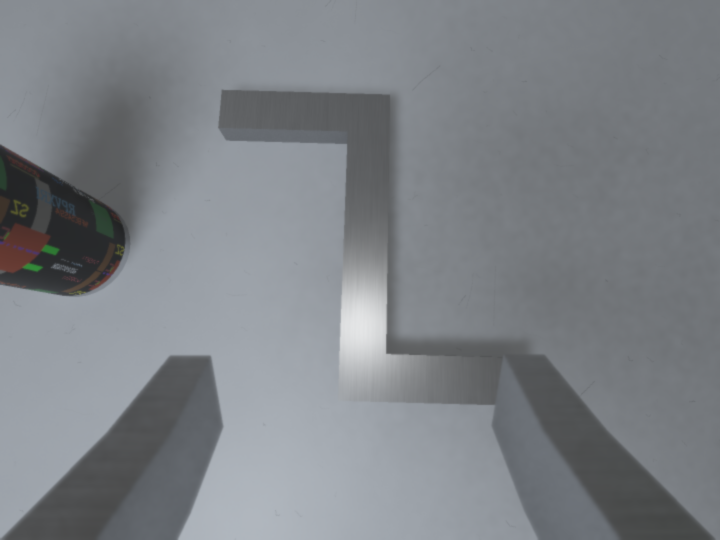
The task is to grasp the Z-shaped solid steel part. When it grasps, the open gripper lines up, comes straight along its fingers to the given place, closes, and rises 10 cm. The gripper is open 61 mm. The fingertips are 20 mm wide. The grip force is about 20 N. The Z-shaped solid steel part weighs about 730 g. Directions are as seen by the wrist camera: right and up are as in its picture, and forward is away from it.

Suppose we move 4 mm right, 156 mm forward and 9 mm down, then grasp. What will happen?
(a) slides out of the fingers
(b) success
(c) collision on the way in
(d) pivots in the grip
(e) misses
c

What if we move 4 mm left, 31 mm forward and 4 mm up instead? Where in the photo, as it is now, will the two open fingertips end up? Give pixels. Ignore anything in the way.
(239, 348) and (449, 347)

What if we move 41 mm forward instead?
(260, 355) and (455, 355)

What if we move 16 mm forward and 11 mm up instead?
(238, 333) and (477, 333)
